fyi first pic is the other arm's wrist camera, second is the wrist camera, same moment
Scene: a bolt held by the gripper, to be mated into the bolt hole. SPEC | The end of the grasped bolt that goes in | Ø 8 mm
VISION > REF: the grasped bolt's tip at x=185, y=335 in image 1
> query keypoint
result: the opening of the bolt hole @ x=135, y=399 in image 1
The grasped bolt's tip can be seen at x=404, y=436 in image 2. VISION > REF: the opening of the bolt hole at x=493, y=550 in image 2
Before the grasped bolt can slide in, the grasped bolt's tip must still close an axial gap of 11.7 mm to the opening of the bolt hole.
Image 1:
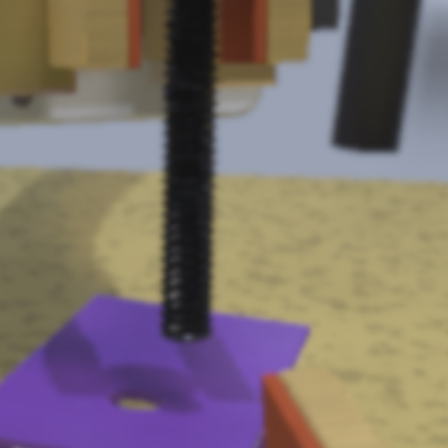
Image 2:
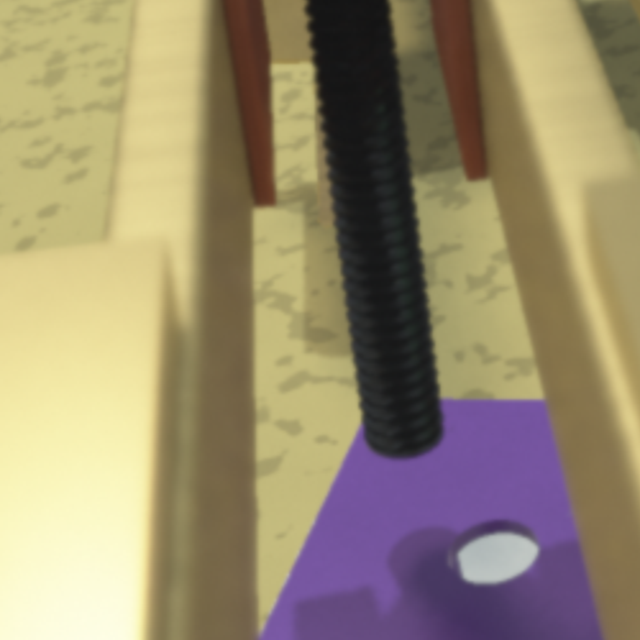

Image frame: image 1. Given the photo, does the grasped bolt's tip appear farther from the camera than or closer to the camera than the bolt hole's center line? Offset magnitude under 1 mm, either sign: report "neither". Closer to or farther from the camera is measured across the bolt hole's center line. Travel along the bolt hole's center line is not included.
Closer

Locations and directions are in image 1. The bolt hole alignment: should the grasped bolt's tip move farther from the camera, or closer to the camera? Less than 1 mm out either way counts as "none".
Farther

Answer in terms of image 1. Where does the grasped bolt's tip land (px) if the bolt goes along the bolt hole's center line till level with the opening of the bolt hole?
x=177, y=410

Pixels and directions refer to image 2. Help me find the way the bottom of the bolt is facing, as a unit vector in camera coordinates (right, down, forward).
[0.13, 0.95, 0.30]

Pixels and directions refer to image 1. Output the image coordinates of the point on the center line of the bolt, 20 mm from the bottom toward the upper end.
x=188, y=199

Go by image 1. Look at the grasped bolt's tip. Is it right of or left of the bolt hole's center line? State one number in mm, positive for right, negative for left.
6.4

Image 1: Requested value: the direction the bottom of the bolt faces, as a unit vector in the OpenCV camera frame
[0.02, 0.92, 0.39]

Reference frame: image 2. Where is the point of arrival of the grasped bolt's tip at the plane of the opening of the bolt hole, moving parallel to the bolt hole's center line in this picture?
x=429, y=537

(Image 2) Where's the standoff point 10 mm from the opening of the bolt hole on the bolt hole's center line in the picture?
x=472, y=463

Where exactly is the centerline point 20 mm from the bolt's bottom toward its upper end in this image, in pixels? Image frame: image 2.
x=380, y=251

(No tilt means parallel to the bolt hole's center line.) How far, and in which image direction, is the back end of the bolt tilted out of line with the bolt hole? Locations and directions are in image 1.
5° to the left

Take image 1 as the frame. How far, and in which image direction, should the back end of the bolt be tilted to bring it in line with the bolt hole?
5° to the right
